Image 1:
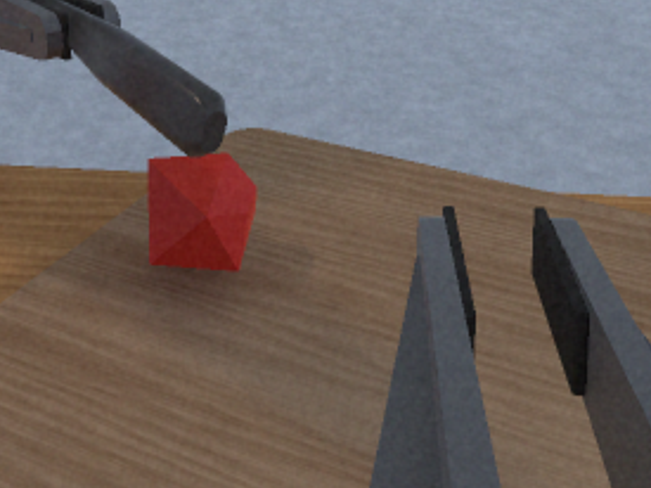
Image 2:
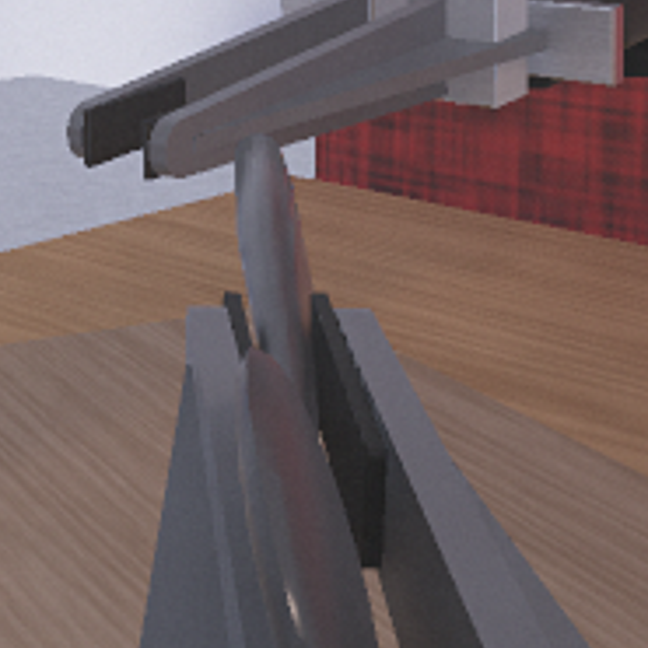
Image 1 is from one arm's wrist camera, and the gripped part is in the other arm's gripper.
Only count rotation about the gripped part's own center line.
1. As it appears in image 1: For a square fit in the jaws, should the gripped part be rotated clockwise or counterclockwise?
counterclockwise
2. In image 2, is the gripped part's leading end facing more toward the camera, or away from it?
away
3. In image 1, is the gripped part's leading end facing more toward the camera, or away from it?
toward
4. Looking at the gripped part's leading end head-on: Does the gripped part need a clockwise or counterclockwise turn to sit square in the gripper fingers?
counterclockwise
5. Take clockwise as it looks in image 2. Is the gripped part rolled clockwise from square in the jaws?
no
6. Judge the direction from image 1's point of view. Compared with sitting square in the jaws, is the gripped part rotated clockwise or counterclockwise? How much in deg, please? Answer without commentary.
clockwise, 19.7°
